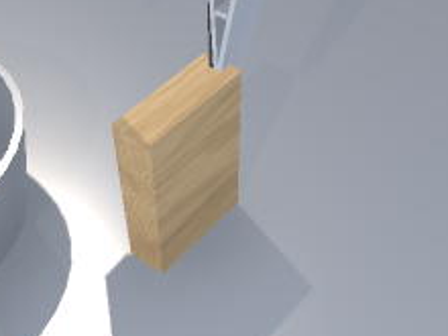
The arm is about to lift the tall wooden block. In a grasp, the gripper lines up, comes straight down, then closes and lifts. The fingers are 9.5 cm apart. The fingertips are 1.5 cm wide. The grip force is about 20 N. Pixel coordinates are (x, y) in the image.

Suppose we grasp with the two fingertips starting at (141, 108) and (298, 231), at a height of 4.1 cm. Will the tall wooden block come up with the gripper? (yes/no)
yes
